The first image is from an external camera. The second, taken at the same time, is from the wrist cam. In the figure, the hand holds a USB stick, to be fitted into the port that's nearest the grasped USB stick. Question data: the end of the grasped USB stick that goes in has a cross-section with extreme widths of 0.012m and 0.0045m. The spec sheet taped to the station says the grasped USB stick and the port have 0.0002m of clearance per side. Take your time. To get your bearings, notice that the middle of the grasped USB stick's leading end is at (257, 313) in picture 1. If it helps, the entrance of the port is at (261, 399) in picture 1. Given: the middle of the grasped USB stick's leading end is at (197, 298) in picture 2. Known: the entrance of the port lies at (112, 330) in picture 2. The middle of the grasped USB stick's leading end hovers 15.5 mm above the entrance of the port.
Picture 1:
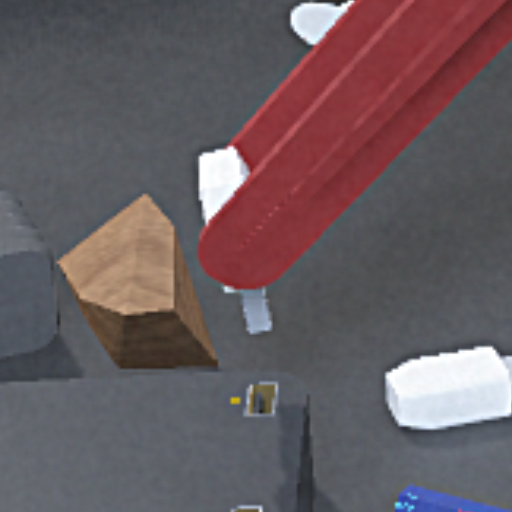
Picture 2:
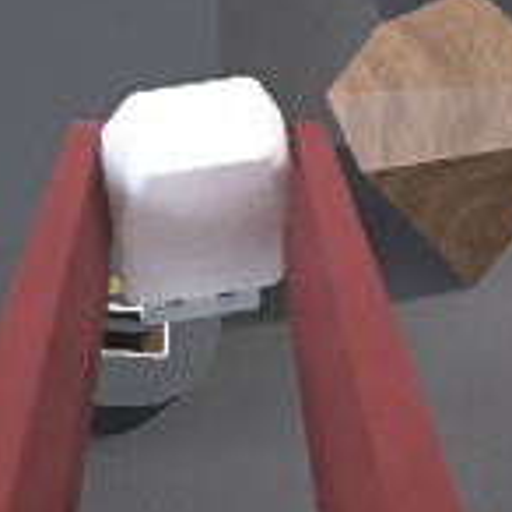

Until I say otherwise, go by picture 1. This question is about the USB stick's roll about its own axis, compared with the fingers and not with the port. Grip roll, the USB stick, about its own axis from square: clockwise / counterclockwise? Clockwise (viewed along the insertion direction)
counterclockwise
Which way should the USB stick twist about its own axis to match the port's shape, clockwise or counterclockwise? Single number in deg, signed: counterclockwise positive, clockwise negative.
-9
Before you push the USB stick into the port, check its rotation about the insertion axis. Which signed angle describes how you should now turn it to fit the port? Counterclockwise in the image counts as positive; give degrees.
-9°
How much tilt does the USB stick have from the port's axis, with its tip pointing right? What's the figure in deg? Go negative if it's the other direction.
+8
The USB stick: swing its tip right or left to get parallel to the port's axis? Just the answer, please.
left
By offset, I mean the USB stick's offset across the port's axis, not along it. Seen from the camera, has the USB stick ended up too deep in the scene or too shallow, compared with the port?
Too deep
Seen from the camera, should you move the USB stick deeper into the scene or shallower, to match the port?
Shallower
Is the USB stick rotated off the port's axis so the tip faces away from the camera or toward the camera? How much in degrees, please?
away, 14 degrees
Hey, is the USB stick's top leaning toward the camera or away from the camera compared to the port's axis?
toward
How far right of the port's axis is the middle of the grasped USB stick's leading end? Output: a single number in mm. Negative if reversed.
+0.6
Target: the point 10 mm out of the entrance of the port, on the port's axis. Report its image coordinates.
(257, 353)
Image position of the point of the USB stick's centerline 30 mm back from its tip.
(226, 192)
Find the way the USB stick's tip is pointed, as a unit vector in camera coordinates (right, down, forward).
[0.17, 0.86, 0.48]
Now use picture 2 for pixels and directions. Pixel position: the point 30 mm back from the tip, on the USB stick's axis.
(197, 160)
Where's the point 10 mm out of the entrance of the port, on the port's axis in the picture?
(129, 308)
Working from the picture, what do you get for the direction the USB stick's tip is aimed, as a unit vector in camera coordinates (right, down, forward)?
[0.00, 0.52, 0.85]
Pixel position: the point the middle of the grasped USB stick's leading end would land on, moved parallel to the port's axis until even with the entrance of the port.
(164, 333)
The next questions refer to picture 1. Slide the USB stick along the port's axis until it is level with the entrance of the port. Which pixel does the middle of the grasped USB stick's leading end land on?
(263, 385)
